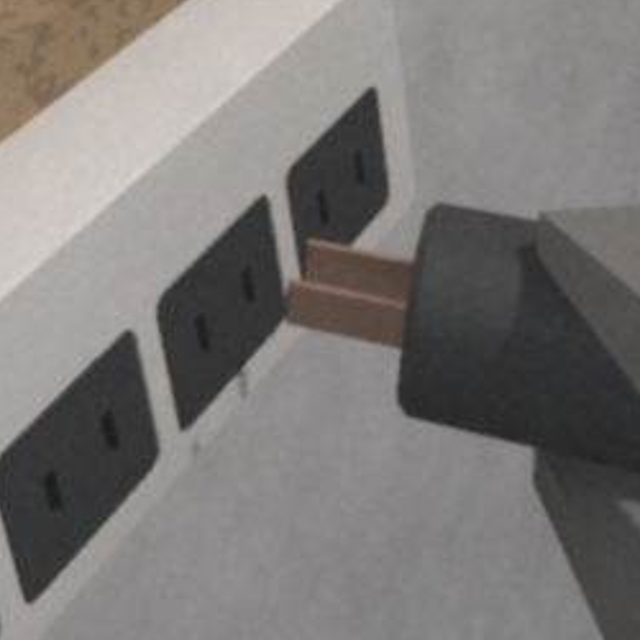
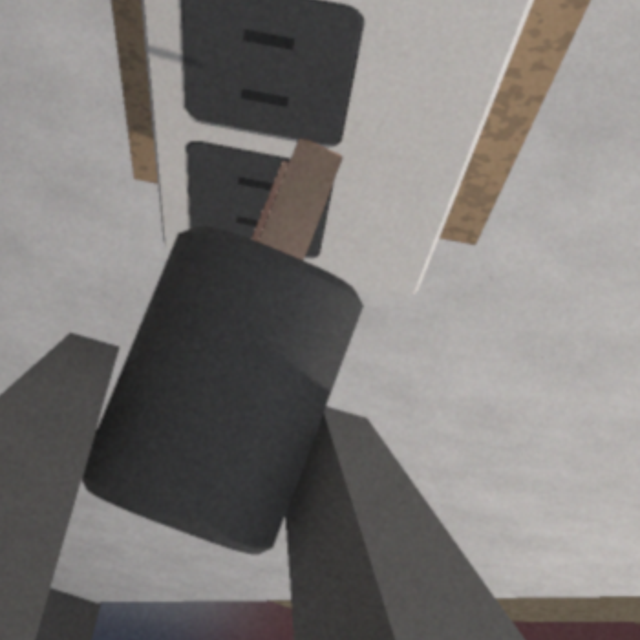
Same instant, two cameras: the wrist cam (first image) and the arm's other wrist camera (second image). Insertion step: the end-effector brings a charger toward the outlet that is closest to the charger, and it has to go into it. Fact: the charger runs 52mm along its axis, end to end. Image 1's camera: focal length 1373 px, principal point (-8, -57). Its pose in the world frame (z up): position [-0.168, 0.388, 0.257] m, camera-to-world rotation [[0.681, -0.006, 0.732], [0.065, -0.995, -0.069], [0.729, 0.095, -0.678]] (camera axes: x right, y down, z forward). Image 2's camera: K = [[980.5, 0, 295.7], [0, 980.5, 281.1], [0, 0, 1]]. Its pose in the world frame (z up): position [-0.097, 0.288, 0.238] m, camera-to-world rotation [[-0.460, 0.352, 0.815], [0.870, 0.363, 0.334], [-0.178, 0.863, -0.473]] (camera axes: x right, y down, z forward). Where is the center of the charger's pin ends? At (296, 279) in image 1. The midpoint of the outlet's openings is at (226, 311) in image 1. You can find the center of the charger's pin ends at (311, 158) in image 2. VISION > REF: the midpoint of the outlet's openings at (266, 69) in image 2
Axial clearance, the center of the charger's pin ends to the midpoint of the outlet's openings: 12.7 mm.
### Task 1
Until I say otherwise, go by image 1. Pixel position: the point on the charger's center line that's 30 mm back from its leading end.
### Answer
(517, 326)

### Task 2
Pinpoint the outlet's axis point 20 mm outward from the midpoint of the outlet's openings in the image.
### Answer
(344, 350)

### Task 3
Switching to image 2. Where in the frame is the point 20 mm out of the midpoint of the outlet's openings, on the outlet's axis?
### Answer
(237, 183)

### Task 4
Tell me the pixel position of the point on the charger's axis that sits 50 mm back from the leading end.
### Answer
(175, 503)

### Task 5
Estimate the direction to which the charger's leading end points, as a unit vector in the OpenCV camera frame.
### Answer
[0.36, -0.92, 0.17]

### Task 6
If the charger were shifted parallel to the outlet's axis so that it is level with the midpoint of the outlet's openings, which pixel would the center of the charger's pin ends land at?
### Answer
(326, 87)

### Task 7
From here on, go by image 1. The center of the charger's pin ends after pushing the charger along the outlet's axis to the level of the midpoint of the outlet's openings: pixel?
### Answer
(221, 257)

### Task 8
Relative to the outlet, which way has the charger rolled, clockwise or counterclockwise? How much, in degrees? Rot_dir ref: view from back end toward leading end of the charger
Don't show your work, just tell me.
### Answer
Clockwise, 12 degrees

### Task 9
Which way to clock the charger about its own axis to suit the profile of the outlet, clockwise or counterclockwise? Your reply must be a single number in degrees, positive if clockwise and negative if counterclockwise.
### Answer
-12

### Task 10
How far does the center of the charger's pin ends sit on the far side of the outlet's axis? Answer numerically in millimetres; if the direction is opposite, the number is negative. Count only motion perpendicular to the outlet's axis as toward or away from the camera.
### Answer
-5.3

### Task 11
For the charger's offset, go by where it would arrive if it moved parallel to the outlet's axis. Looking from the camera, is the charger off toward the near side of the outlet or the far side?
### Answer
Near side

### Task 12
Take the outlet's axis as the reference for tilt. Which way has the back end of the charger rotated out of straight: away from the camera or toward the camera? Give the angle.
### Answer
Away from the camera, 20°

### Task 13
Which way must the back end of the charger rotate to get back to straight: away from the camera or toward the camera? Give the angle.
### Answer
Toward the camera, 20°

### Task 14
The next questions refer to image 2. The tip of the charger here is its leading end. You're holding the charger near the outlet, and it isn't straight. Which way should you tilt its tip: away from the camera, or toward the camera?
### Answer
away
